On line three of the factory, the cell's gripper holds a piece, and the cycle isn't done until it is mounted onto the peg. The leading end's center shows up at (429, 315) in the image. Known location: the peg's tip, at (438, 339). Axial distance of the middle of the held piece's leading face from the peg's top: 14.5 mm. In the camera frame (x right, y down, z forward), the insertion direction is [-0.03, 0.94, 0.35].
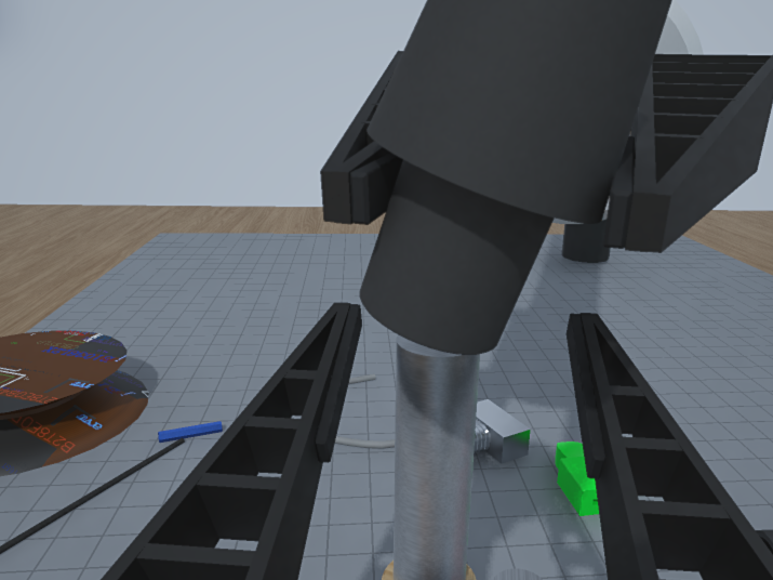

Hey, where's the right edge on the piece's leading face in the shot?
(497, 338)
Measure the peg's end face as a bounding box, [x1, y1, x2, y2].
[396, 324, 480, 356]
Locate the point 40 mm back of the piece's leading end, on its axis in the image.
(537, 38)
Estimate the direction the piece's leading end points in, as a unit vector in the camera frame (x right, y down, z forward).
[-0.33, 0.86, 0.39]
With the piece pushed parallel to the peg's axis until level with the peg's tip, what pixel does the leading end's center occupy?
(426, 401)
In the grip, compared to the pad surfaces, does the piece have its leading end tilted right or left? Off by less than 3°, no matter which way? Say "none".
left
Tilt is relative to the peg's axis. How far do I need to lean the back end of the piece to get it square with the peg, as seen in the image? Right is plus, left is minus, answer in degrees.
-18°
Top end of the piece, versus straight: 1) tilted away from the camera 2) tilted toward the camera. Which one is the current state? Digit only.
2
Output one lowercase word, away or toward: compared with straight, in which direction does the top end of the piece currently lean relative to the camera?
toward
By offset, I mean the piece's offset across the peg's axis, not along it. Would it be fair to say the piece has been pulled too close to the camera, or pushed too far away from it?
pulled
